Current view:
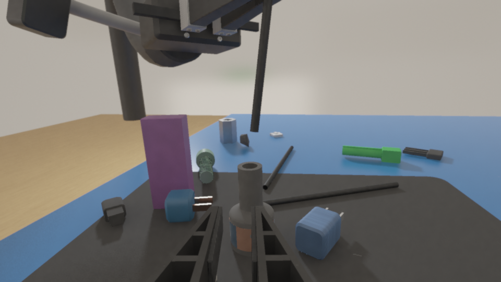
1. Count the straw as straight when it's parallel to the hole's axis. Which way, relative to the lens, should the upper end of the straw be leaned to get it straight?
Toward the lens

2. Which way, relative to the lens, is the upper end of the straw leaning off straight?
Away from the lens

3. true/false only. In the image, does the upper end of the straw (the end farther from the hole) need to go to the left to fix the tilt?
true

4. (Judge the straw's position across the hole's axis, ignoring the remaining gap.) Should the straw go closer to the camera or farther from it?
Closer

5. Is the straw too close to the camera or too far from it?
Too far

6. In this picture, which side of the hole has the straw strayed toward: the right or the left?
It has strayed toward the right.
